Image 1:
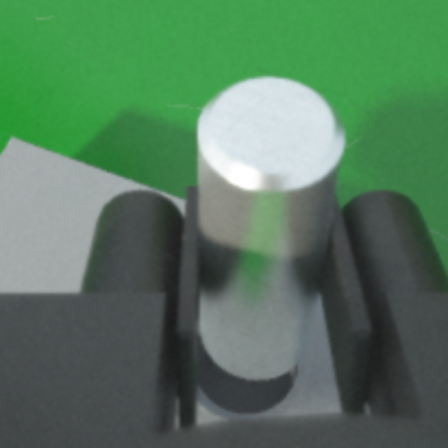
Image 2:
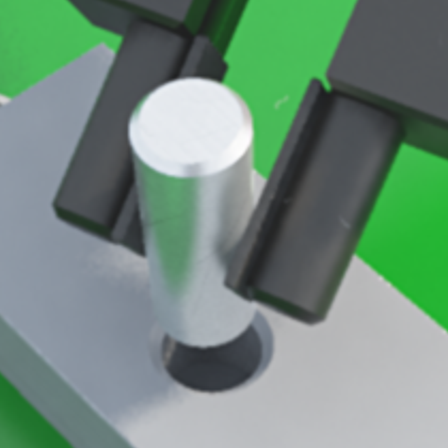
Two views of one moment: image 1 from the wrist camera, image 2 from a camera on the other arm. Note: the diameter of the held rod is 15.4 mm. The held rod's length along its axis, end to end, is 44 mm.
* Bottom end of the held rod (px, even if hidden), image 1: [255, 330]
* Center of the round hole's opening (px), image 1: [245, 355]
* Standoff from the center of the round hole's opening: 9.2 mm
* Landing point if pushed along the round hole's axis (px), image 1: [252, 355]
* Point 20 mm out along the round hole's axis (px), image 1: [254, 297]
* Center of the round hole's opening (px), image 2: [211, 343]

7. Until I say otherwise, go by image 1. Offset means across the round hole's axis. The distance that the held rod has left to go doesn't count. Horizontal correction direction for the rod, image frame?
left

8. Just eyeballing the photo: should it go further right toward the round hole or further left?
It should go further left.
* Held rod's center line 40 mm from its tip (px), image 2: [192, 140]
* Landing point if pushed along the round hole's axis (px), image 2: [206, 341]
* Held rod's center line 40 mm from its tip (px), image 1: [269, 148]
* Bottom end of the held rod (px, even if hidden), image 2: [204, 305]

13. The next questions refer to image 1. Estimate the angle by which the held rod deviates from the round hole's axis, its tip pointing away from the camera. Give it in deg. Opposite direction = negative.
-4.9

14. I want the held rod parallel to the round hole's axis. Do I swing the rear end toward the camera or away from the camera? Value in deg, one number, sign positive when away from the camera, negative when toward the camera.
-4.9
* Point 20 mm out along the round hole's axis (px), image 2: [209, 262]
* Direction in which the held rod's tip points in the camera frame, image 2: [0.06, 0.46, 0.88]

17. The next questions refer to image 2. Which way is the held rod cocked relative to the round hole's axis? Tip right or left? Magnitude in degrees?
Right, 1.4°

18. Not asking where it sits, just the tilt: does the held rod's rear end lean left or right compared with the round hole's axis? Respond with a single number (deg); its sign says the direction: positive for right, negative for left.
-1.4
